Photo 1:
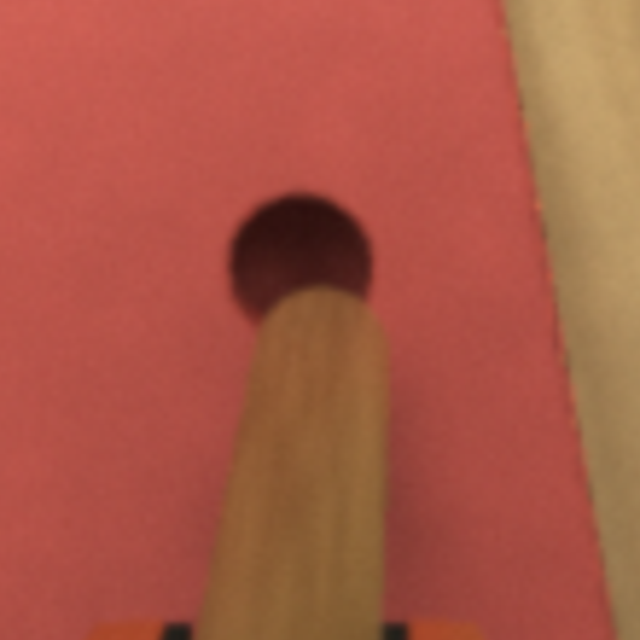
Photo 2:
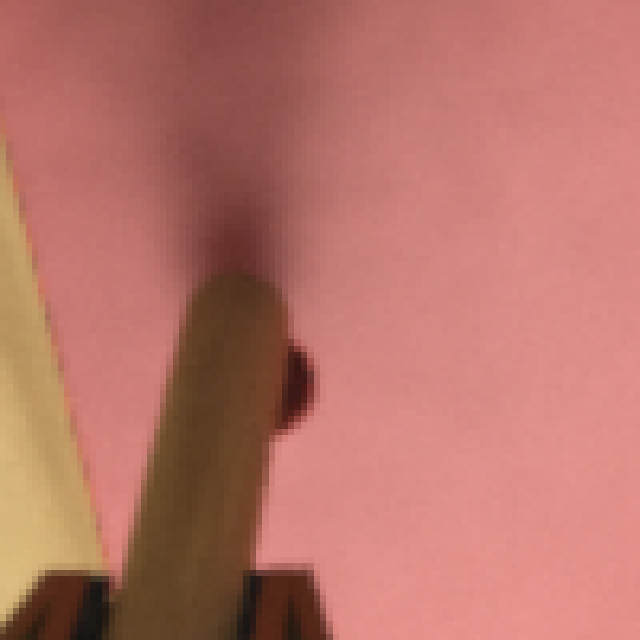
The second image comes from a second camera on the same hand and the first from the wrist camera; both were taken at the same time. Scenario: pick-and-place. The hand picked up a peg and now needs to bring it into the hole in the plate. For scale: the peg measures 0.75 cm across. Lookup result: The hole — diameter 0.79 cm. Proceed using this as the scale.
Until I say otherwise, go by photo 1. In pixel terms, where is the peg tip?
(321, 357)
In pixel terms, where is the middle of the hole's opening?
(299, 269)
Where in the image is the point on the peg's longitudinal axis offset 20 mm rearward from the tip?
(306, 485)
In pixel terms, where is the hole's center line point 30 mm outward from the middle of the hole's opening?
(266, 453)
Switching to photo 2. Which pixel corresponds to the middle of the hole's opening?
(256, 384)
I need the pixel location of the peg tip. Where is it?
(237, 322)
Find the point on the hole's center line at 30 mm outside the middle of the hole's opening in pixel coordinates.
(223, 591)
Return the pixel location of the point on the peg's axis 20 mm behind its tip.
(212, 448)
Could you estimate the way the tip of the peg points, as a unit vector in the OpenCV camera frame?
[-0.02, -0.27, 0.96]
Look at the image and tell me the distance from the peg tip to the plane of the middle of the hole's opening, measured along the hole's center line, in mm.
0.2
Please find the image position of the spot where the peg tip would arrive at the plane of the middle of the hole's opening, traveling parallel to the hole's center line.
(237, 321)
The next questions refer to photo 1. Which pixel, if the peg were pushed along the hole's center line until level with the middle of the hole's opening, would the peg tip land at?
(321, 357)
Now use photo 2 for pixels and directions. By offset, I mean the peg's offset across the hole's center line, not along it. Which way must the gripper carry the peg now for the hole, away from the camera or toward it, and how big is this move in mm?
Away from the camera, 4.4 mm.
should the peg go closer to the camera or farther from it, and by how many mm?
farther from the camera, 4.4 mm
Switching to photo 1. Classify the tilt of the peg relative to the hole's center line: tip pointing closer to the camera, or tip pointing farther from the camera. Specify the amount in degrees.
0 deg
